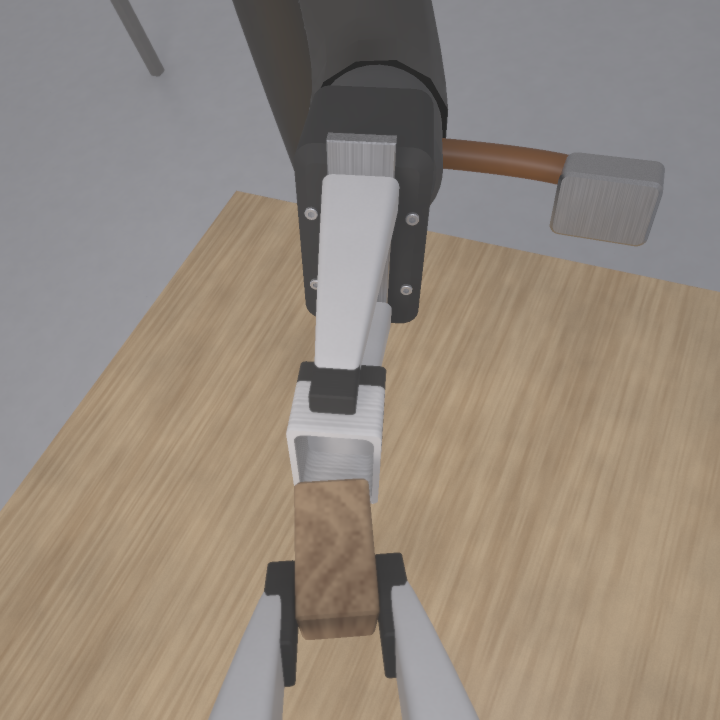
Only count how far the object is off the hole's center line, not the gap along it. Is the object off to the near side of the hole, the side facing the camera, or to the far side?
far
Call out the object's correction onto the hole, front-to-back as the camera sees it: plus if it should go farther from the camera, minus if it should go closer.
-2.3 mm
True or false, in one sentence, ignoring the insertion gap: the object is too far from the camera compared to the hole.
True, it is too far from the camera.
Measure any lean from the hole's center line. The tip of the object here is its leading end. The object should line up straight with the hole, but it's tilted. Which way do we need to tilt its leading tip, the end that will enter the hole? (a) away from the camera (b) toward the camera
a
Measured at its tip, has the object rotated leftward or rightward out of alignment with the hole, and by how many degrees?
Leftward, 9.9°
